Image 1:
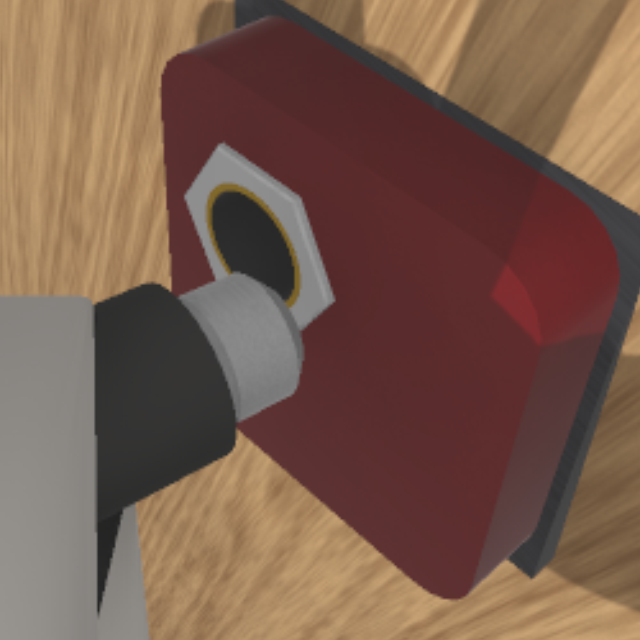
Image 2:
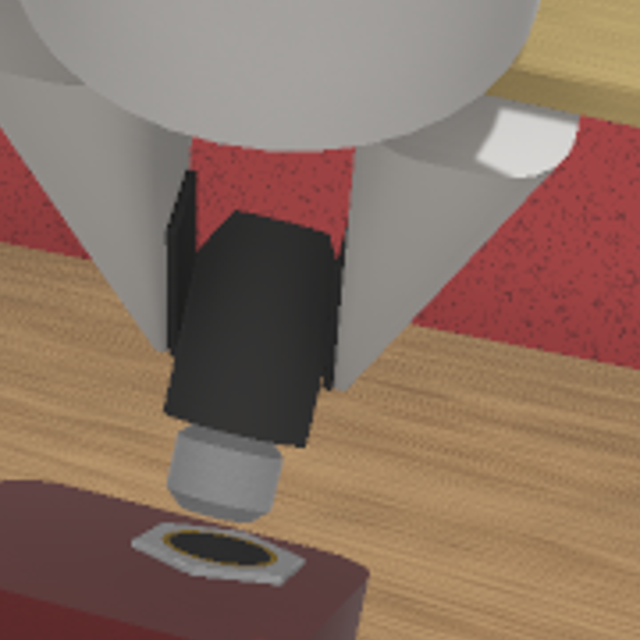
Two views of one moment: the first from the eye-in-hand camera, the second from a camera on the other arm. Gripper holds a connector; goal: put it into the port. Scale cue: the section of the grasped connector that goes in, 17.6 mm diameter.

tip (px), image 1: (275, 328)
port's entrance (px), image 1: (252, 248)
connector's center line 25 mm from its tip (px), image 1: (105, 407)
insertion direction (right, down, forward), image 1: [0.68, -0.48, 0.55]
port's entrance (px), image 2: (220, 548)
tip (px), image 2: (215, 513)
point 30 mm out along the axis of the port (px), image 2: (251, 378)
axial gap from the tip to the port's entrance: 10 mm
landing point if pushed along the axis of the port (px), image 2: (205, 570)
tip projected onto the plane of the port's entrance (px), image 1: (329, 294)

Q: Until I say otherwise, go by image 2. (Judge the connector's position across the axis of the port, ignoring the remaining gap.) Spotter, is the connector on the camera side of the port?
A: Yes

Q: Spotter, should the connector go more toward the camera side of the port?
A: No

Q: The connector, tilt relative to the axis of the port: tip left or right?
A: left

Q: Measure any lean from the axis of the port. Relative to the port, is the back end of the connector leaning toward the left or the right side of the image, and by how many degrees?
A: Toward the right side, 2.7 degrees

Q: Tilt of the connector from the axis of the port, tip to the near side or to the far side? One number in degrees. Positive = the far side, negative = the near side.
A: -7.2

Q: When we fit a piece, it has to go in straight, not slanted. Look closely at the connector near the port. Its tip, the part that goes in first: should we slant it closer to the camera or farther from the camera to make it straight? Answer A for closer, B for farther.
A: B

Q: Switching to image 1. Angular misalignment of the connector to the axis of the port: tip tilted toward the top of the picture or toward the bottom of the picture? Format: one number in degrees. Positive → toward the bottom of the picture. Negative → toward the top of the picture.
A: 6.5
